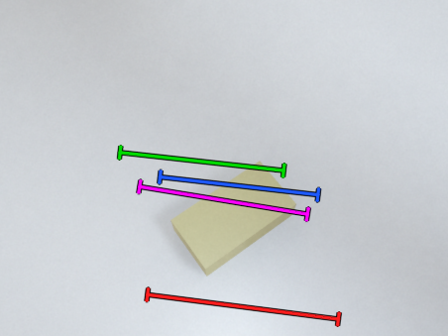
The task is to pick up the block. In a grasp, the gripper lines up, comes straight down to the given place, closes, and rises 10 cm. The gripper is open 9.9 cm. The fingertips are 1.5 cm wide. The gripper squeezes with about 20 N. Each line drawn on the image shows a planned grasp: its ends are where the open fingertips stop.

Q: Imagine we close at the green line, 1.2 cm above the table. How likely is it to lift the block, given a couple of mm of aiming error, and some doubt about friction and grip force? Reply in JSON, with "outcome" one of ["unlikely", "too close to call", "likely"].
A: {"outcome": "unlikely"}
